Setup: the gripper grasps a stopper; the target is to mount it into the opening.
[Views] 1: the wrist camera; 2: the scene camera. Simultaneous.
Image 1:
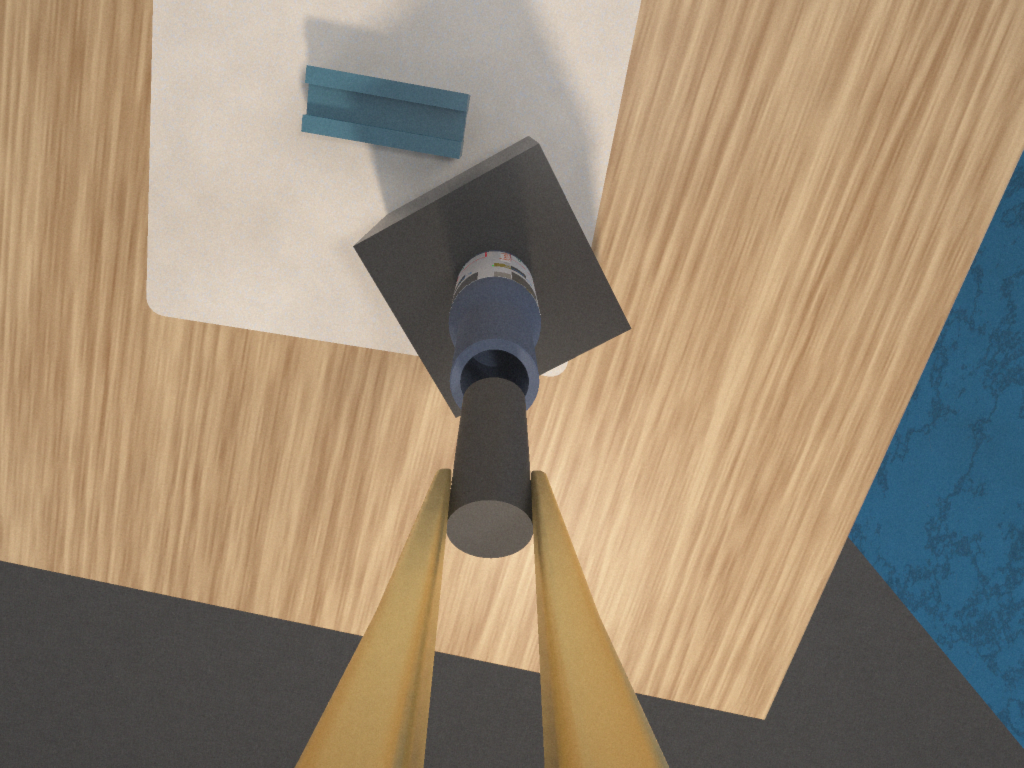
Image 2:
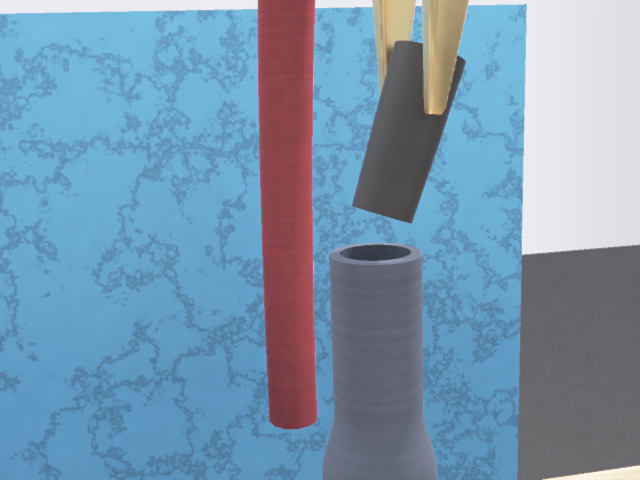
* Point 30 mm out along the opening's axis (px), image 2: (373, 142)
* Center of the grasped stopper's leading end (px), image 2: (381, 214)
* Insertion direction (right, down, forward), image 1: [-0.02, -0.32, 0.95]
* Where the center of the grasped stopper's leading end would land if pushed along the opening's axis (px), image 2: (382, 251)
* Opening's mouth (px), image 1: (494, 382)
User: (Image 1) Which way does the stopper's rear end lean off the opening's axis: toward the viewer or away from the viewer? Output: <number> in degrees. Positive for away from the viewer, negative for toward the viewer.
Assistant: 20
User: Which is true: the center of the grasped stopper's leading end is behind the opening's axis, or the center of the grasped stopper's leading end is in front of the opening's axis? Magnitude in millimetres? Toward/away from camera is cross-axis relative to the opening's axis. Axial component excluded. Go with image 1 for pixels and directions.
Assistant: Behind, 2.2 mm
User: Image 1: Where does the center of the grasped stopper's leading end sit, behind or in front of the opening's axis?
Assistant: Behind
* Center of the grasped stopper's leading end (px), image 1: (494, 402)
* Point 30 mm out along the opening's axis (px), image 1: (494, 421)
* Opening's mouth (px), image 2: (375, 252)
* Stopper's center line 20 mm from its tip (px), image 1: (492, 453)
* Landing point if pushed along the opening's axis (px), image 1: (494, 389)
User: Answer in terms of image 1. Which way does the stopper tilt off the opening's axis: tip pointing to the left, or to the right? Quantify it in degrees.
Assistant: Right, 1°
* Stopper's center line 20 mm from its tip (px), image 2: (403, 143)
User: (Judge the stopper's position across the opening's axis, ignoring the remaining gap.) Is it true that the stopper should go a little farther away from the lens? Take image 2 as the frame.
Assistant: No
